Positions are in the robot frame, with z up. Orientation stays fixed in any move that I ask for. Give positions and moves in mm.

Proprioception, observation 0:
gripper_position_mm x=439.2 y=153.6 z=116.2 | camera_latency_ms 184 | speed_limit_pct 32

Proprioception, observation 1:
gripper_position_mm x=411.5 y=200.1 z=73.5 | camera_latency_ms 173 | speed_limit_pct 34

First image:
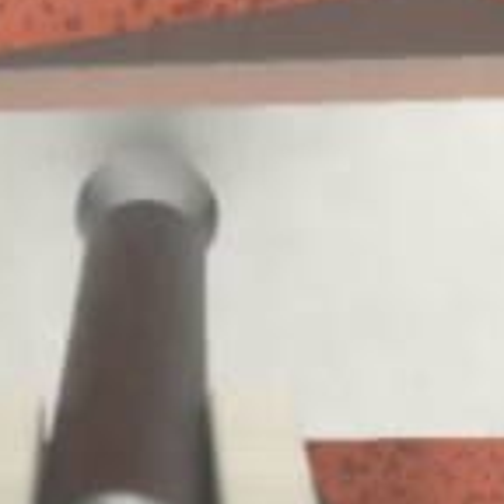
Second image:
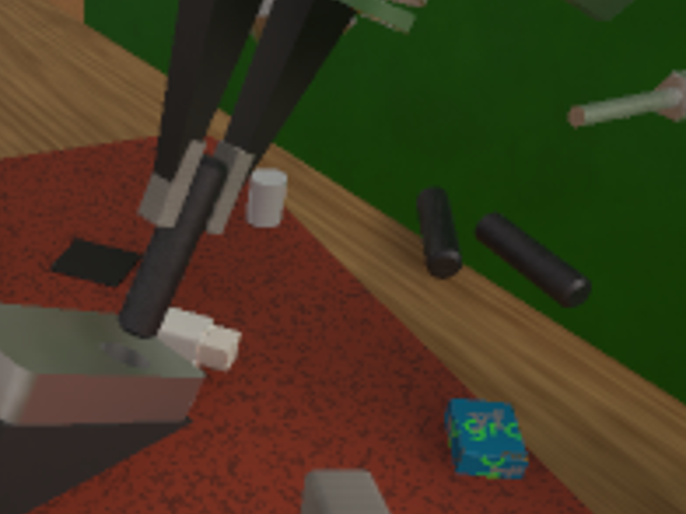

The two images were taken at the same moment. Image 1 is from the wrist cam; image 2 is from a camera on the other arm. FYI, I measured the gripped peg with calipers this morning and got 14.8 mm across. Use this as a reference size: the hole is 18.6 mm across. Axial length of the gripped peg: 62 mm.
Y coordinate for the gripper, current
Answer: 200.1

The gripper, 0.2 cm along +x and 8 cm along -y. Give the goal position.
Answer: x=413.5 y=120.1 z=73.5

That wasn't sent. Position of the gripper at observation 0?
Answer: x=439.2 y=153.6 z=116.2

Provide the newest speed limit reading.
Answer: 34%
